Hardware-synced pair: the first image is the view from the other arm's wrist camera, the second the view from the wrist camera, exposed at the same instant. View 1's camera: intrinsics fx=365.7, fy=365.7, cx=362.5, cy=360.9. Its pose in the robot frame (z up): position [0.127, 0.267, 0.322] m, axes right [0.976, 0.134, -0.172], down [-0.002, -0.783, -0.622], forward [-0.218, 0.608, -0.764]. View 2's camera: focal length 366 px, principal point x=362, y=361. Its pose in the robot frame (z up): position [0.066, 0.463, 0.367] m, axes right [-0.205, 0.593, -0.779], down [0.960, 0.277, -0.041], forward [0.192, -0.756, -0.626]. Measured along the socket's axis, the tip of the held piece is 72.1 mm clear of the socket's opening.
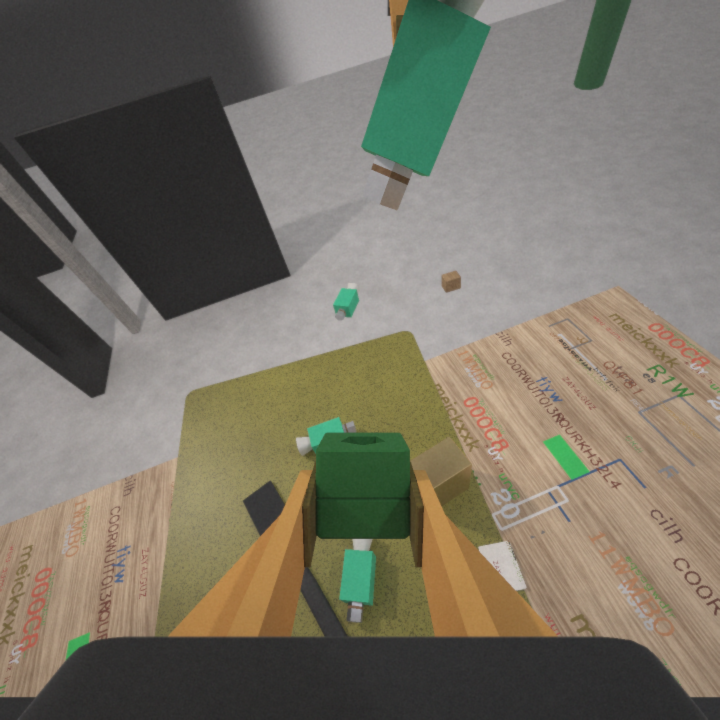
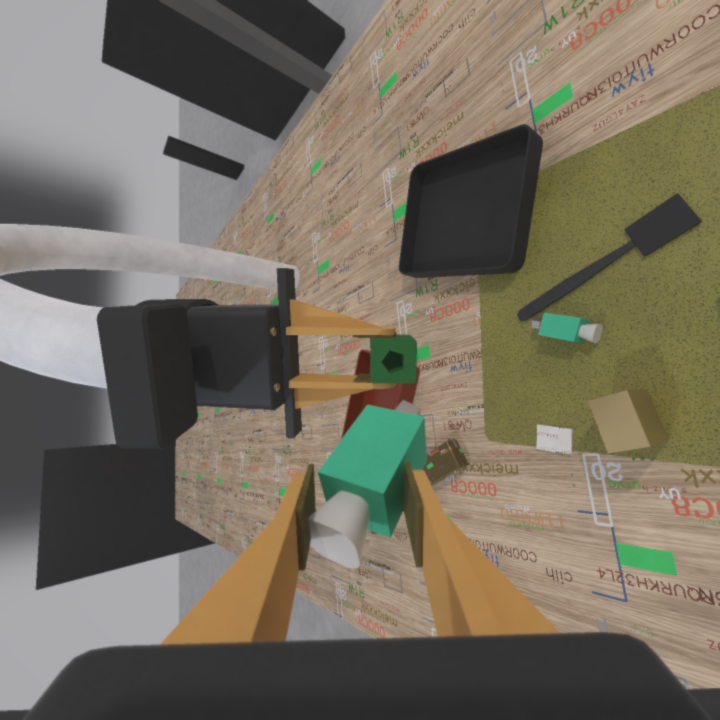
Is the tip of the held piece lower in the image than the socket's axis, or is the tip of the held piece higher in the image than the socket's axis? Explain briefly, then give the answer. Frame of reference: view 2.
Leading end at x=409, y=412, socket at x=393, y=361
Gap along the axis ≈ 72.1 mm
Pushed straight in, it lands at x=395, y=370
Its miss has a component of 8.9 px toward the bottom of the picture
Scale that way ≈ 1.71 px/mm
Offset = 8.9 / 1.71 = 5.2 mm
=> Lower
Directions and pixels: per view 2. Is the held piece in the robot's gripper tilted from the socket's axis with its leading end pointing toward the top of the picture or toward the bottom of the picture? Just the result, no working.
Up
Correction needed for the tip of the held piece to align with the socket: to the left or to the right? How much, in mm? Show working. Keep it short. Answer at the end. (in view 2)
Leading end at x=409, y=412, socket at x=393, y=361
Gap along the axis ≈ 72.1 mm
Pushed straight in, it lands at x=395, y=370
Its miss has a component of 1.5 px to the right
Scale that way ≈ 1.75 px/mm
Offset = 1.5 / 1.75 = 0.9 mm
=> Left, 0.9 mm
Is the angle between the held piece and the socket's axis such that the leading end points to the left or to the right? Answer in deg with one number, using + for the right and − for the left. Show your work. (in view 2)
Leading end at x=409, y=412
50 mm back along its center line: x=344, y=521
If it were straight, that would be at x=431, y=479
The difference has a component of 84.8 px to the left
At about 3.81 px/mm, that's 84.8 / 3.81 = 22.3 mm
Its back end leans asin(22.3 / 50) = 26° that way, so its leading end points to the right
=> +26
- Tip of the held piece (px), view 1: x=379, y=203
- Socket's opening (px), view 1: x=362, y=440
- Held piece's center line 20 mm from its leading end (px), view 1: x=406, y=130
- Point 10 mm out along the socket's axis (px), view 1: x=362, y=406
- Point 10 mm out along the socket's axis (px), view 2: x=394, y=365
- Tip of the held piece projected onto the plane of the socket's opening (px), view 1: x=380, y=439
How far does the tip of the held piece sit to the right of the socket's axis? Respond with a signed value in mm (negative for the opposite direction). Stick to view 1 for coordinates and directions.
+5.2
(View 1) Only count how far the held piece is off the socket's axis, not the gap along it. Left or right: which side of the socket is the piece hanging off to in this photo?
right
